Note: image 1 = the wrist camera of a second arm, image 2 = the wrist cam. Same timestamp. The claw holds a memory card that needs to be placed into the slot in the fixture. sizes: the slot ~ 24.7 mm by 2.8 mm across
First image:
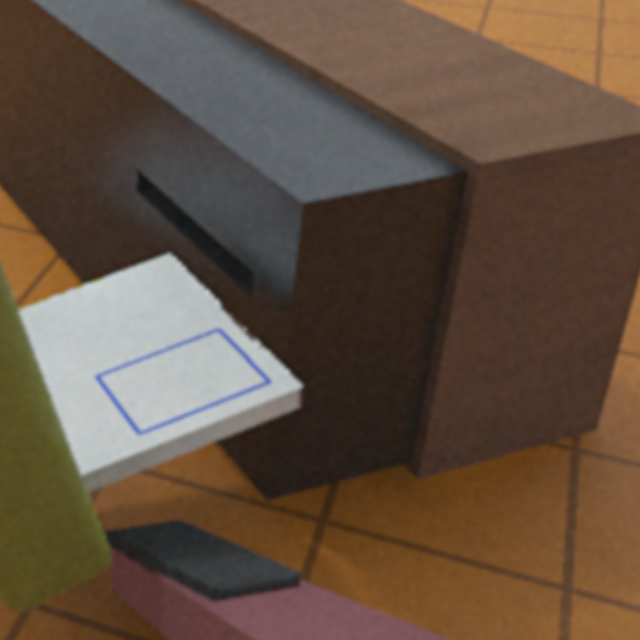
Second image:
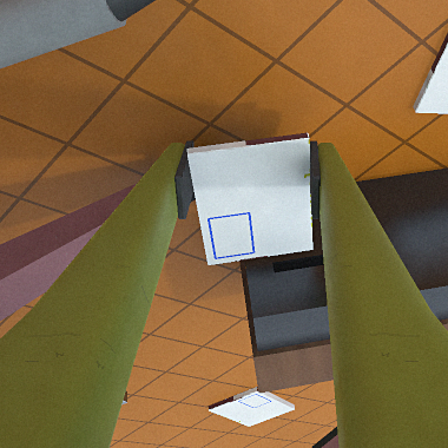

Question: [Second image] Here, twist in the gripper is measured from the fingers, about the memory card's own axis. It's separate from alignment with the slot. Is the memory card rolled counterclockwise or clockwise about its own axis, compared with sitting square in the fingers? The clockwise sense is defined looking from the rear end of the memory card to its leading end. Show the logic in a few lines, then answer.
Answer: Across its leading end, its midline runs from (207, 262) to (312, 247)
Square in the fingers, that would run from (208, 256) to (312, 253)
So it's rolled about 9° counterclockwise
Final answer: counterclockwise

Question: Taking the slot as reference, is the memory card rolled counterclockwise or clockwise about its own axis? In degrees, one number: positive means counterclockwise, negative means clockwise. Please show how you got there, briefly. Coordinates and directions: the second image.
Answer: Across its leading end, its midline runs from (207, 262) to (312, 247)
Matched to the slot, that would run from (207, 262) to (312, 246)
So it's rolled about 0°
Final answer: 0

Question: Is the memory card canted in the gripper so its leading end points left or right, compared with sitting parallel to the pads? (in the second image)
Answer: right

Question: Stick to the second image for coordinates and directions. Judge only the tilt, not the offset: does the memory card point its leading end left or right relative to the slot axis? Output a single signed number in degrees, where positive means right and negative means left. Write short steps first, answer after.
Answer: Leading end at (260, 254)
30 mm back along its center line: (249, 151)
If it were straight, that would be at (251, 170)
The difference has a component of 3.3 px left
At about 5.13 px/mm, that's 3.3 / 5.13 = 0.6 mm
Its rear end leans asin(0.6 / 30) = 1° that way, so its leading end points right
Final answer: +1

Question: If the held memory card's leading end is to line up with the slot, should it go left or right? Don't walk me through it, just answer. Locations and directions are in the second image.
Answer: right

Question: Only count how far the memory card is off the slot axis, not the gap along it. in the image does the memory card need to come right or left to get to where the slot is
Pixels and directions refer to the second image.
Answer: right

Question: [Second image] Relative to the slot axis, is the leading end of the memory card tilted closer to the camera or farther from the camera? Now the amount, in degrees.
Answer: 10° closer

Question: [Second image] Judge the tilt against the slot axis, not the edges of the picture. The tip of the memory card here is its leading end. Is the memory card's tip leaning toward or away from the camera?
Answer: It's leaning toward the camera.

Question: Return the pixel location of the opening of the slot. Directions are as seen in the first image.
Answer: (189, 228)

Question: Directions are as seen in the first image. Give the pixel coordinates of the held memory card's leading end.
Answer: (232, 322)

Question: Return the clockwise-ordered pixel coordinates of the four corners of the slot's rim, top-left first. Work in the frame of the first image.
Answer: (137, 168), (253, 272), (251, 298), (136, 191)

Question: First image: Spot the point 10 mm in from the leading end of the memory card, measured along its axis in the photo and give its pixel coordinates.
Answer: (135, 359)

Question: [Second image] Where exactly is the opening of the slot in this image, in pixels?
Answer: (325, 259)

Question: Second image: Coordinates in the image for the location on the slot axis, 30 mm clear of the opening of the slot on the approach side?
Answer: (329, 177)

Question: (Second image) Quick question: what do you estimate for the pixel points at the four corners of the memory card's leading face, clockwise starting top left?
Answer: (207, 259), (311, 243), (312, 250), (208, 266)

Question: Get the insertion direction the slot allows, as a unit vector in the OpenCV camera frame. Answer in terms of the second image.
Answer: [0.02, 0.65, 0.76]

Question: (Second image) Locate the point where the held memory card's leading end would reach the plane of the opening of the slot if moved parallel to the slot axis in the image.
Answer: (261, 262)

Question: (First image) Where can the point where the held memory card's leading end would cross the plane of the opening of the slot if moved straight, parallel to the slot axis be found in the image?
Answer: (265, 315)

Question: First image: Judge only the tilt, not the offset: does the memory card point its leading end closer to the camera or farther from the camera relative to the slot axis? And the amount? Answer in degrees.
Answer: 6° closer

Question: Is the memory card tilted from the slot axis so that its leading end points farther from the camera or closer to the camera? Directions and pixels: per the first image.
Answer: closer

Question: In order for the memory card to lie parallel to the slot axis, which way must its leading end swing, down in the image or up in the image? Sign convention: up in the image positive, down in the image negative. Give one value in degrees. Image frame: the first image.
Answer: -8

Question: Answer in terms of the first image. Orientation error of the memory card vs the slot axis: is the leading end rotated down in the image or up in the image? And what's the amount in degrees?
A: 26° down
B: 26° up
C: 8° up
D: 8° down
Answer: C
